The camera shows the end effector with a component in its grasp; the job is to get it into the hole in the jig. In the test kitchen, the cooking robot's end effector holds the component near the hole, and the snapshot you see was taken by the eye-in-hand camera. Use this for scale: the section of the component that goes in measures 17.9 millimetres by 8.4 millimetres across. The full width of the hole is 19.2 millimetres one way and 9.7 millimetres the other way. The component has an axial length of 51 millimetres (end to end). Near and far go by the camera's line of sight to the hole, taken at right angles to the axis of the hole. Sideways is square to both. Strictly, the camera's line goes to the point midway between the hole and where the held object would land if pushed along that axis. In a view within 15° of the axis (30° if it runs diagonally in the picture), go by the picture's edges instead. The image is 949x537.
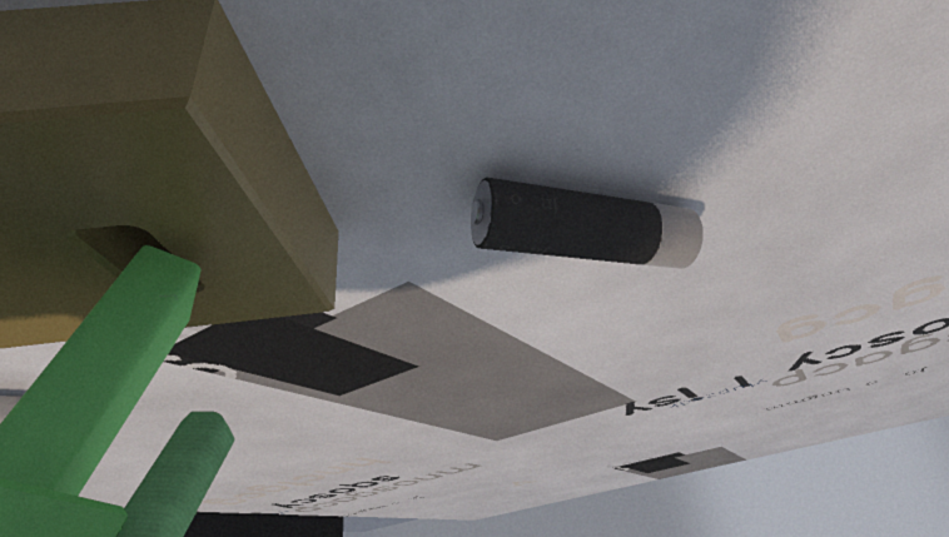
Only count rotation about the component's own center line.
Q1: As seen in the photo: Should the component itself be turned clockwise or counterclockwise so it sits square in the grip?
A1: Counterclockwise
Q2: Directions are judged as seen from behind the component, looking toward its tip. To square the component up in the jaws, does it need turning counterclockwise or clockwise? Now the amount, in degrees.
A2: Counterclockwise, 31°
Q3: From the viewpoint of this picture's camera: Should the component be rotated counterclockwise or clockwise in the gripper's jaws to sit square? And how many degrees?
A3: Counterclockwise, 31°
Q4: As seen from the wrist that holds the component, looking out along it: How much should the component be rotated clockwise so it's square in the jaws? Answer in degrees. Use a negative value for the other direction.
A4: -31
